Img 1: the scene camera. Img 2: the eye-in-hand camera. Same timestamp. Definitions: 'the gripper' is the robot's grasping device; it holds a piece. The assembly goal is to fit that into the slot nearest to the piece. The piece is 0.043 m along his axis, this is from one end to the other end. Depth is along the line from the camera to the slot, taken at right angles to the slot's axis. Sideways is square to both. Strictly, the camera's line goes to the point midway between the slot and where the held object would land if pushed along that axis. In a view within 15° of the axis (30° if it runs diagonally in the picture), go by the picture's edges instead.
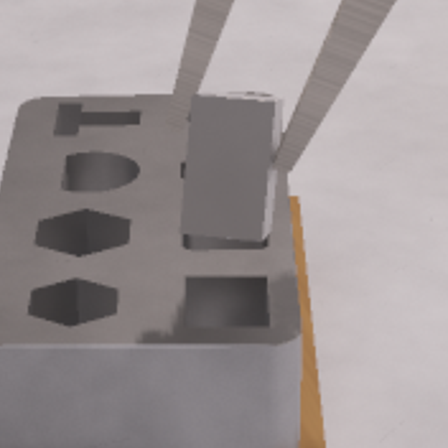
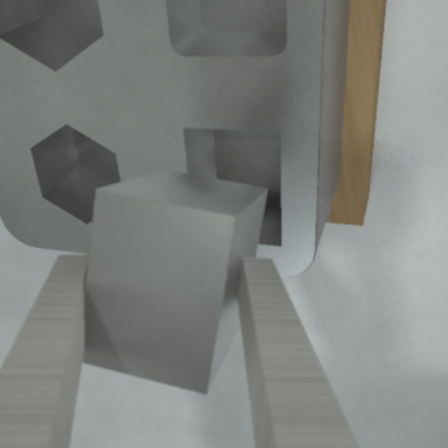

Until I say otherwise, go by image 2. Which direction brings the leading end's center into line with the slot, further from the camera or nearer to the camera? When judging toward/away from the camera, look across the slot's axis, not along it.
Nearer
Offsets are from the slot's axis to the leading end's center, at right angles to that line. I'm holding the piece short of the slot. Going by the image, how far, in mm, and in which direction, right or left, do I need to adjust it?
1 mm, left
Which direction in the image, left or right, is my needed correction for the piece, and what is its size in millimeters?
Left, 1 mm
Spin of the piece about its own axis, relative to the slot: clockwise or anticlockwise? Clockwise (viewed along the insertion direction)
Clockwise
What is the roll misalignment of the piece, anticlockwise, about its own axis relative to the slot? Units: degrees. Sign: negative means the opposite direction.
-8
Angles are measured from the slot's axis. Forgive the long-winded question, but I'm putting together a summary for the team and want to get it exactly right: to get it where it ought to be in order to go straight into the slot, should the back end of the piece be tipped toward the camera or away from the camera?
Away
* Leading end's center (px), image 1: (226, 232)
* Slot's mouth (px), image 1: (226, 300)
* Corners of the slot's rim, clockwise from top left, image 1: (185, 276), (266, 275), (270, 327), (184, 327)
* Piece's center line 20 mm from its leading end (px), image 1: (232, 169)
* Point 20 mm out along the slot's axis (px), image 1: (226, 245)
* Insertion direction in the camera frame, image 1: [0.08, 0.88, 0.47]
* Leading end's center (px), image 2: (205, 245)
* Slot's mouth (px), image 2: (233, 189)
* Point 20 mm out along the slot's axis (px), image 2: (212, 224)
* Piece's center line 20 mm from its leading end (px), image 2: (184, 264)
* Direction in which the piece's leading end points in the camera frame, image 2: [0.24, -0.22, 0.95]
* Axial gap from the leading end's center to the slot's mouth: 0.026 m
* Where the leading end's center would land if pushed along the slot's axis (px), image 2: (234, 196)
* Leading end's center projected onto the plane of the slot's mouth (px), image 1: (226, 304)
